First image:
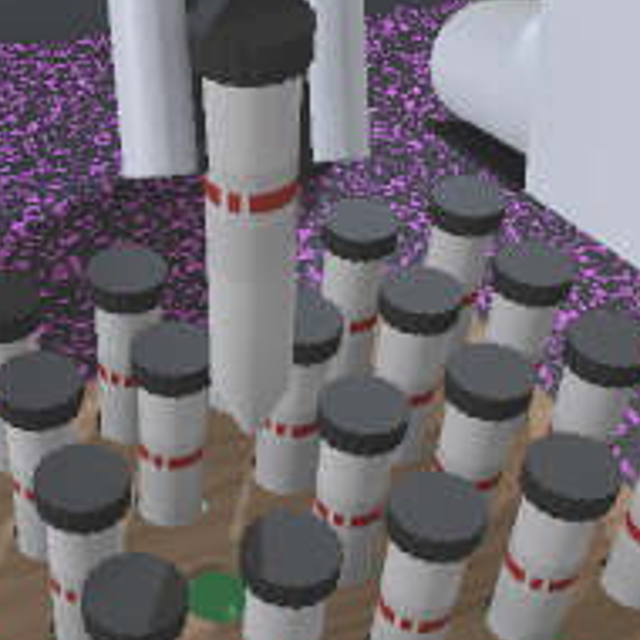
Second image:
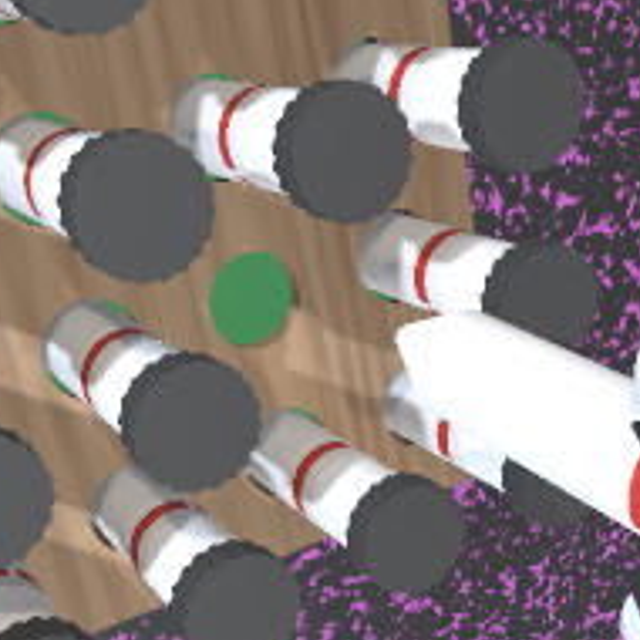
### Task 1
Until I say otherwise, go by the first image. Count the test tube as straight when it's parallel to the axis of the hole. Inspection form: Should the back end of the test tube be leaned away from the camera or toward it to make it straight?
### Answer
The back end should be leaned 2° away from the camera.
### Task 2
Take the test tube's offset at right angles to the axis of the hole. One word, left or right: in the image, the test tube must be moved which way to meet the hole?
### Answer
left
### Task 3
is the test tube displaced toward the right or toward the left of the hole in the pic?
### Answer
toward the right
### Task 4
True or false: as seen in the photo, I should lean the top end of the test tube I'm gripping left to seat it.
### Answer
False
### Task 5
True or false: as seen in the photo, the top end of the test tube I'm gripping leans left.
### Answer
True
